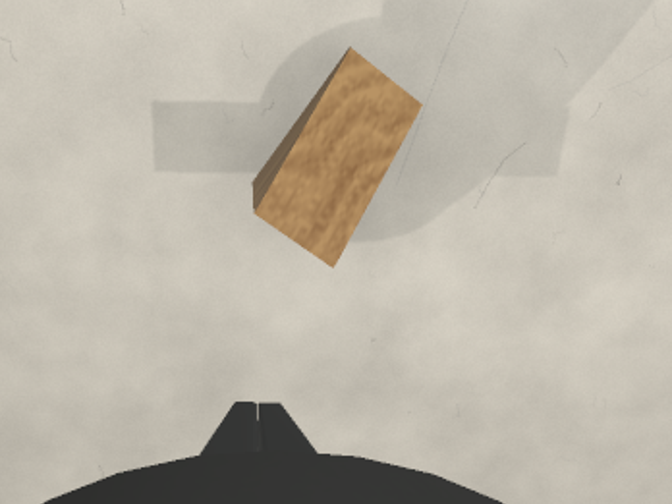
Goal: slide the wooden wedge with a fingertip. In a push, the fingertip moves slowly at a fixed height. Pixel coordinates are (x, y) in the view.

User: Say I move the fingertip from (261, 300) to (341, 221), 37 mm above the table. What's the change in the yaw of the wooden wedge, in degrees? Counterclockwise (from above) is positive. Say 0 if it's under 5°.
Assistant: 24
